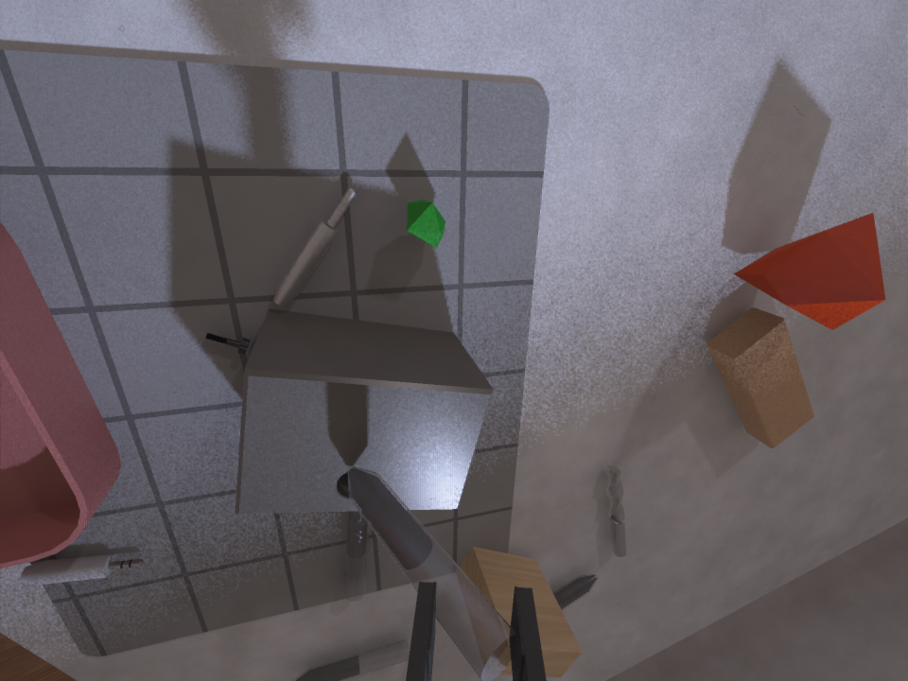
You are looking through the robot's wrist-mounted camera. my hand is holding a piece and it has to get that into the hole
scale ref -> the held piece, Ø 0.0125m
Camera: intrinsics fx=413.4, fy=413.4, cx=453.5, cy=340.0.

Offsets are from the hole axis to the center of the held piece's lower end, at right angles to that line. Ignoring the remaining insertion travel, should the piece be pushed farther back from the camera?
Yes.
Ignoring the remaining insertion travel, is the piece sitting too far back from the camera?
No.
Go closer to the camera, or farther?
Farther.
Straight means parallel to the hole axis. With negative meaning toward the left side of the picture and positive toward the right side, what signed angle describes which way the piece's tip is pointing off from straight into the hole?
-23°
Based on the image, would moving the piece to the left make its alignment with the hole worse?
Yes
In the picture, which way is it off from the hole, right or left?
left
